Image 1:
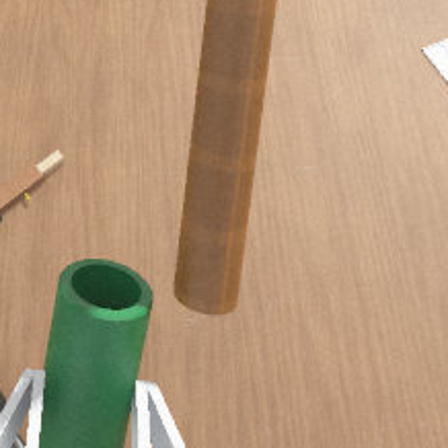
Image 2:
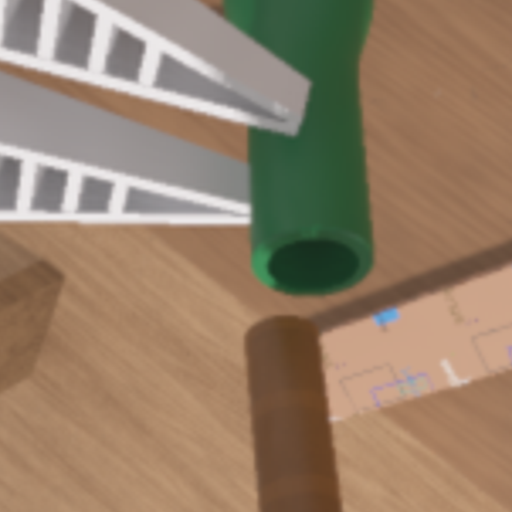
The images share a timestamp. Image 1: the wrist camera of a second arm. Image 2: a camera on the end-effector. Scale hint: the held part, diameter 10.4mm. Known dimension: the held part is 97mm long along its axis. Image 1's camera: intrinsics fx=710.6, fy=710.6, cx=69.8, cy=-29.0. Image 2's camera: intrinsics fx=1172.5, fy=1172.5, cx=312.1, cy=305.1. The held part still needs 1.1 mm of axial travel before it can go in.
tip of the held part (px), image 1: [205, 295]
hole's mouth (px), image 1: [106, 286]
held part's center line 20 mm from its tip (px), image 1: [219, 179]
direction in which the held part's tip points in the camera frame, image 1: [-0.09, 0.99, 0.14]
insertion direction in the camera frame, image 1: [-0.16, 0.97, 0.19]
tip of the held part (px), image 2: [281, 336]
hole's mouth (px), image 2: [313, 265]
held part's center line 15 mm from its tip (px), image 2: [292, 433]
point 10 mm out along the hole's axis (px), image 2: [317, 334]
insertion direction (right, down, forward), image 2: [-0.05, -0.85, 0.53]
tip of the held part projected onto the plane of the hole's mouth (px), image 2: [281, 330]
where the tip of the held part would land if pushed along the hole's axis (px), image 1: [203, 301]
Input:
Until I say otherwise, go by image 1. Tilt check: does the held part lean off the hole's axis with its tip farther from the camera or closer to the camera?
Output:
closer
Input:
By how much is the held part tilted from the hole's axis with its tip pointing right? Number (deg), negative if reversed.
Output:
4
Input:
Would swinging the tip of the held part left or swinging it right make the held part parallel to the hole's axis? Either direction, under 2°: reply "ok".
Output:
left
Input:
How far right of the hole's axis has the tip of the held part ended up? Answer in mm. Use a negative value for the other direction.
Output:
15.8
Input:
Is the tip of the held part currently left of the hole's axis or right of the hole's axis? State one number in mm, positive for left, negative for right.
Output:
-15.8
